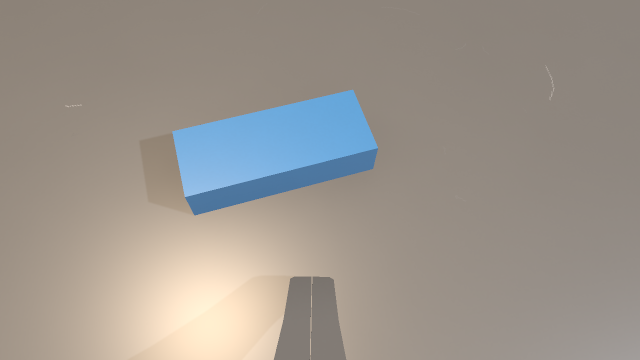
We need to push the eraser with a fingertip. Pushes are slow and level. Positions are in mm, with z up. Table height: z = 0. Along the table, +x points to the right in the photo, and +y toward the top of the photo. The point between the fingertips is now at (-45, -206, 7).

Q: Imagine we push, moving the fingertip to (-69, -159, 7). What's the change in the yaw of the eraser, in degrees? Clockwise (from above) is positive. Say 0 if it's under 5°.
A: 36
